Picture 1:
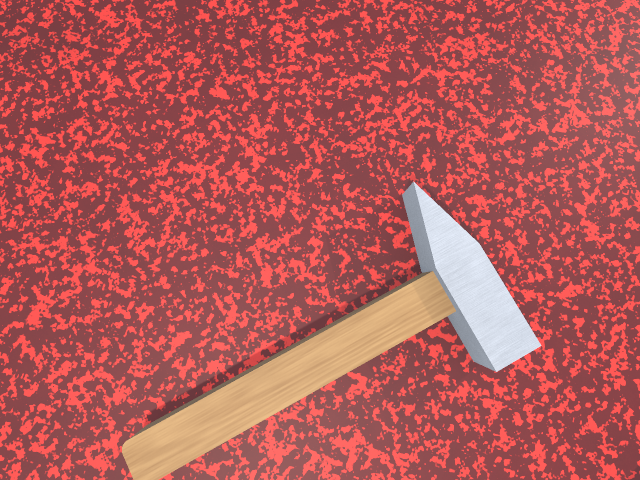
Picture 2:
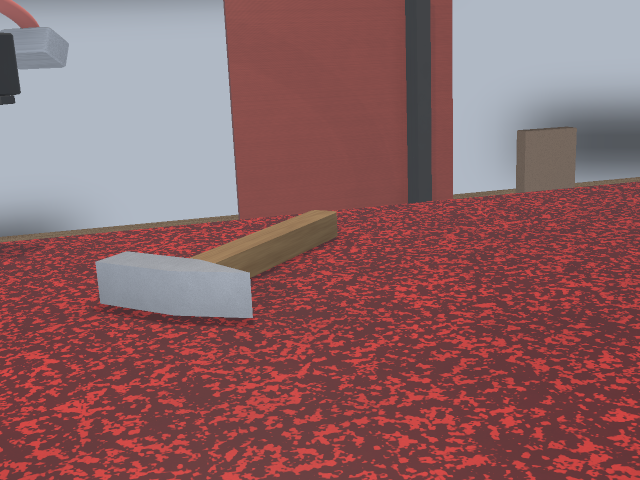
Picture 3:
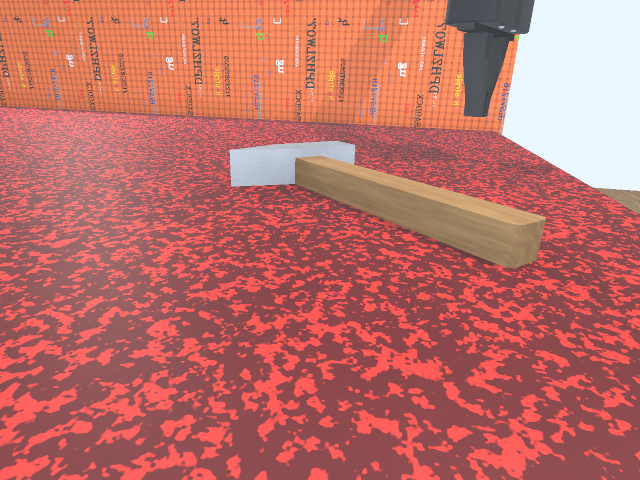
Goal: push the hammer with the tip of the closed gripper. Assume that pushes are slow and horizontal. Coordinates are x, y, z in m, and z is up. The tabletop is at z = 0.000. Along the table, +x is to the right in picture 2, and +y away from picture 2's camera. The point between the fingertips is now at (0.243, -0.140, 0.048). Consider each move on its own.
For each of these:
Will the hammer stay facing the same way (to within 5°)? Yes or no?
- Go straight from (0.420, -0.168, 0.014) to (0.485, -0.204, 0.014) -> No
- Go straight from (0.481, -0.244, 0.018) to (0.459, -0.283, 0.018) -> No
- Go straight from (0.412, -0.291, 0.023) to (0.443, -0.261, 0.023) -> No
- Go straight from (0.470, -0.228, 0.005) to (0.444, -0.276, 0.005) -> No
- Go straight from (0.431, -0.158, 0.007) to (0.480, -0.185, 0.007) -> No
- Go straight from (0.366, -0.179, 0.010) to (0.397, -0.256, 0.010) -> No
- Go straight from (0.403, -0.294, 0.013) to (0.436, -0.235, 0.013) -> No
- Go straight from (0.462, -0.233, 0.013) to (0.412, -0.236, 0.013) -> No
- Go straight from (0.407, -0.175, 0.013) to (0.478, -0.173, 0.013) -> No
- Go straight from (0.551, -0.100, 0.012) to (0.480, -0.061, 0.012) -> No
